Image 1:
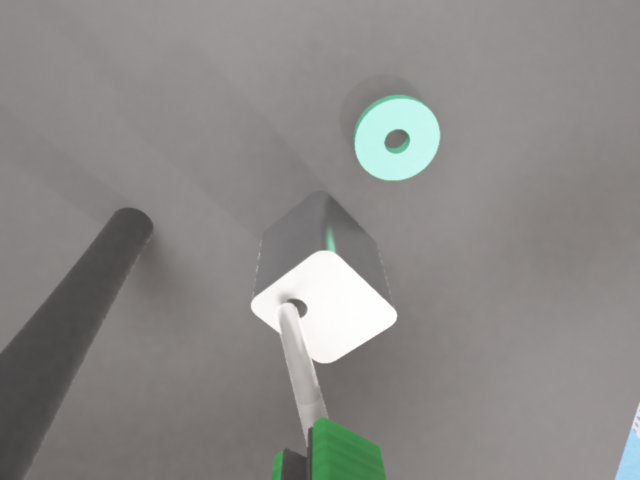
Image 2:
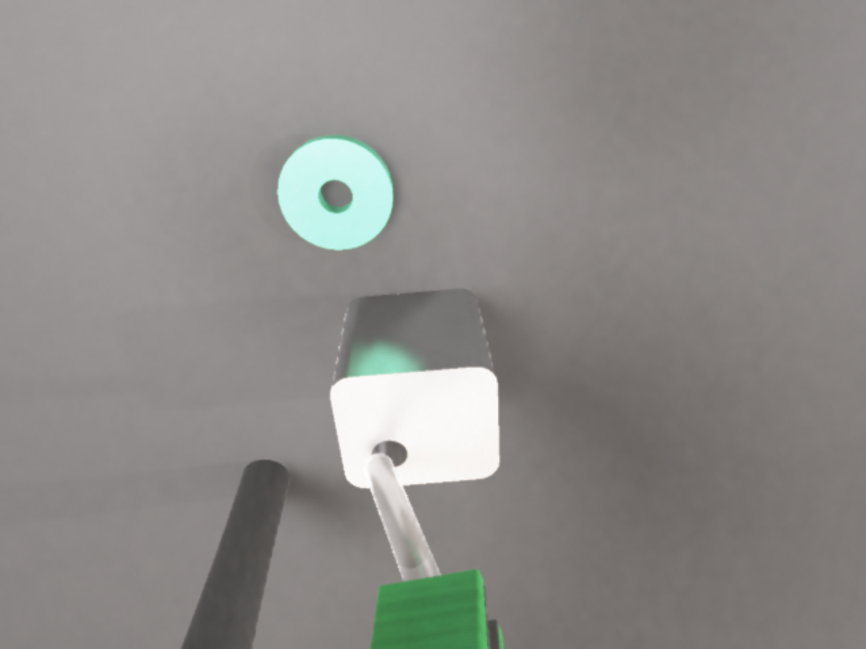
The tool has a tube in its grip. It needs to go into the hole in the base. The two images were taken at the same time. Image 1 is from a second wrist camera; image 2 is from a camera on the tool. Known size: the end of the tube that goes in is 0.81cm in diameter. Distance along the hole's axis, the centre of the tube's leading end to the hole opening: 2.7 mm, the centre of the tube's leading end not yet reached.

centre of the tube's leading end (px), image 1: [285, 309]
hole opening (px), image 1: [293, 309]
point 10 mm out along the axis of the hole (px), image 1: [293, 328]
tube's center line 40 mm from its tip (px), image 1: [312, 412]
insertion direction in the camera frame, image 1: [-0.03, -0.52, 0.86]
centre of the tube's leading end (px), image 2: [377, 464]
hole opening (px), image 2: [389, 454]
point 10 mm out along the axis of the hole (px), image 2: [389, 479]
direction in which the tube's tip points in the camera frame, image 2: [-0.32, -0.38, 0.87]
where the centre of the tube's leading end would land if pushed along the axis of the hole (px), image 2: [377, 457]
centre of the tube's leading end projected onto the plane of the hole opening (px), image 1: [285, 304]

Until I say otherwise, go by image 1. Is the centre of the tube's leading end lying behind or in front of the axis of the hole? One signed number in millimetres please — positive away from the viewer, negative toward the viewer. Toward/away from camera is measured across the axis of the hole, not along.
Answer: -2.0

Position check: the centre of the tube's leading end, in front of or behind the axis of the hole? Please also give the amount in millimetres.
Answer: in front, 2.0 mm

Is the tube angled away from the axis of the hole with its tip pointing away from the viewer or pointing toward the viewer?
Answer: toward

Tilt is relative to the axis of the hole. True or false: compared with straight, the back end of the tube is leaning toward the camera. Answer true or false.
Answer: false

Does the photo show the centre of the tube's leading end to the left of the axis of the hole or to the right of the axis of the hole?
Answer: left

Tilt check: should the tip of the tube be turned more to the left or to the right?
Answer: right

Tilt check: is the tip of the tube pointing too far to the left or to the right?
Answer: left
